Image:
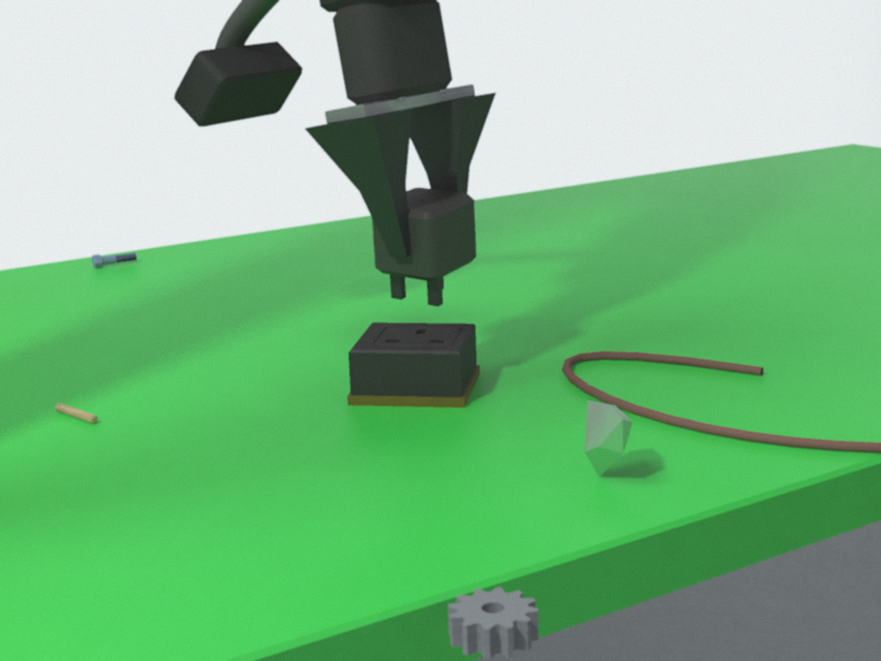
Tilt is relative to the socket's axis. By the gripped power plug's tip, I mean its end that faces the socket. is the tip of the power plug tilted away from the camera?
yes
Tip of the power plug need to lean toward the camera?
Yes
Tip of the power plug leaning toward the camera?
No
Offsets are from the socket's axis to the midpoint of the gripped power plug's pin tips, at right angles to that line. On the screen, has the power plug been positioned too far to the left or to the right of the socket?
It has been positioned too far to the right.
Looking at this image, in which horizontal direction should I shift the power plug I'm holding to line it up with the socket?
To the left.
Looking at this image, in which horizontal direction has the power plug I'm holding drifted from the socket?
To the right.
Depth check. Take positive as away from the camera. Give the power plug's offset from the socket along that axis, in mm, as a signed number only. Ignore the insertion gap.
+3.6
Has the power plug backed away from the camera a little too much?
Yes
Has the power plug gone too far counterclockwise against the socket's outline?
No
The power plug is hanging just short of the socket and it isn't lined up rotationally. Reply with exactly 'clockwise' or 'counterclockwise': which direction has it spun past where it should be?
clockwise
